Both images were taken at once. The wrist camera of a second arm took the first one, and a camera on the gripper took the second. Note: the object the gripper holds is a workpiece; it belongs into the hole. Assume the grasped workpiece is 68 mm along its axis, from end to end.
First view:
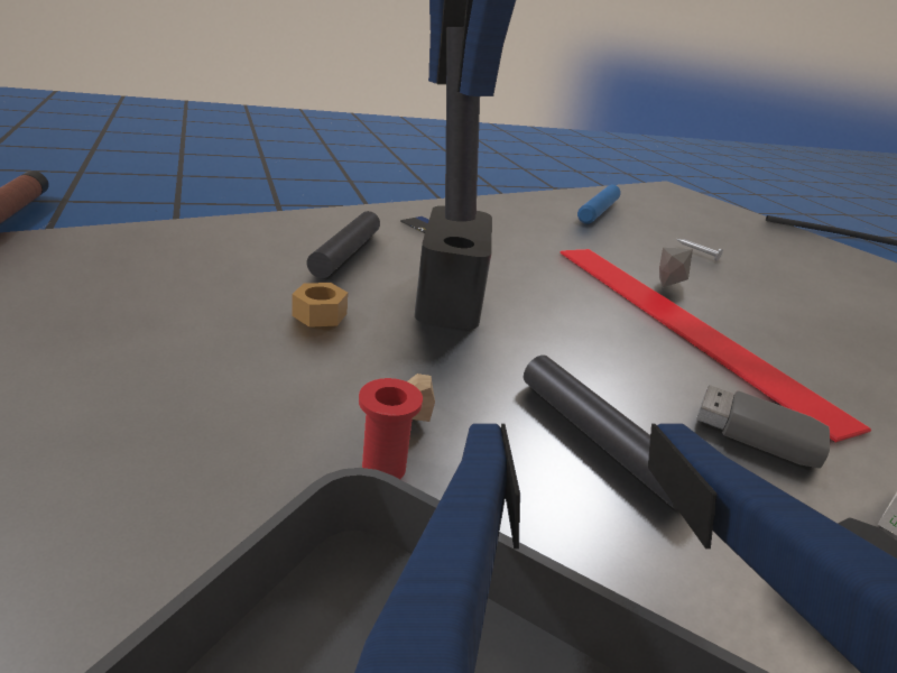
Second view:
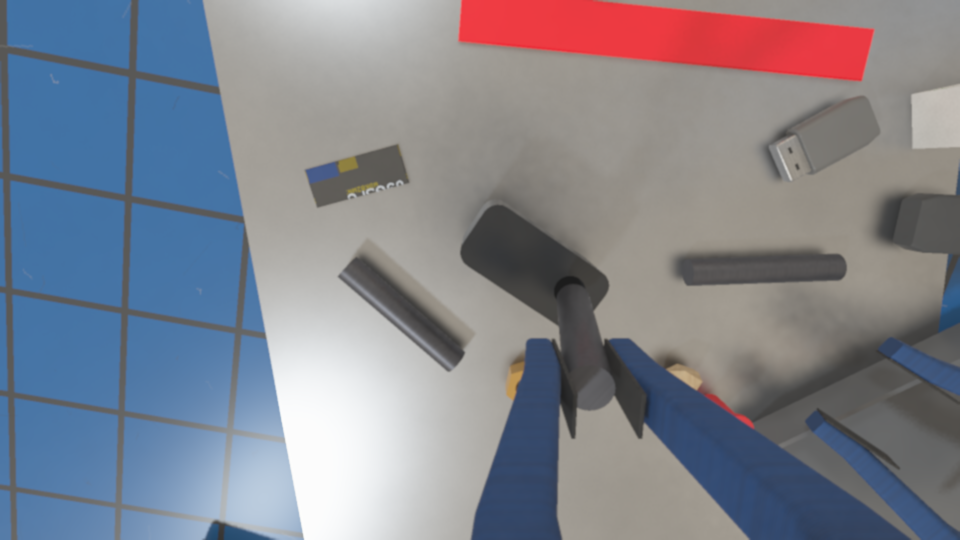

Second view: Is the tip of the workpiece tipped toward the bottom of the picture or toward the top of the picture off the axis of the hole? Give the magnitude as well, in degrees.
up, 3 degrees
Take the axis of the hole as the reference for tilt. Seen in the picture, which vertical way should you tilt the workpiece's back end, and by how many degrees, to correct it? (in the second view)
Up, 3°
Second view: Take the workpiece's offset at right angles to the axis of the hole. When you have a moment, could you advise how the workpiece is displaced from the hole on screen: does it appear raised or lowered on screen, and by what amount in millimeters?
Lowered, 0.7 mm
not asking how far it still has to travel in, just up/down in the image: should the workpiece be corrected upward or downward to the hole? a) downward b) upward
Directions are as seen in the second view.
b
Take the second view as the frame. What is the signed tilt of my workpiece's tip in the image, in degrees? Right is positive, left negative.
7°
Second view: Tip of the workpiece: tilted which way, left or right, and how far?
7° to the right
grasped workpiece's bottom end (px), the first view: [460, 217]
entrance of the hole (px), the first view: [459, 242]
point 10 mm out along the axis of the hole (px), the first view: [462, 219]
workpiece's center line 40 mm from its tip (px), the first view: [462, 112]
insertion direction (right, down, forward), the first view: [-0.13, 0.86, 0.49]
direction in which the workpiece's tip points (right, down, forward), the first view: [-0.02, 0.91, 0.42]
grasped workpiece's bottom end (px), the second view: [573, 299]
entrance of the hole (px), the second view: [569, 291]
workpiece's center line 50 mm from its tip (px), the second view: [583, 356]
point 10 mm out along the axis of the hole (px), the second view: [574, 297]
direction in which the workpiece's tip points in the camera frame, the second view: [0.13, -0.26, 0.96]
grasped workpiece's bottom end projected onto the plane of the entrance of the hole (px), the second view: [568, 292]
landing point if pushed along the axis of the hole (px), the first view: [457, 241]
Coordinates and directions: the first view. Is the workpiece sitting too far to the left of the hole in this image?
Yes
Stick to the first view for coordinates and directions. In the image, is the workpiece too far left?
Yes
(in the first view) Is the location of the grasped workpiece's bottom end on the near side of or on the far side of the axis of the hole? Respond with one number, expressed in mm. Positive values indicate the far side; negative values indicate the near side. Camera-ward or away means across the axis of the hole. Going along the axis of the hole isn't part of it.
0.1
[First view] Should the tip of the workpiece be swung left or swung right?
It should be swung left.
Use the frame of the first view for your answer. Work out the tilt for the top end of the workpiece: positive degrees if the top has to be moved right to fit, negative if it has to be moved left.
+7°
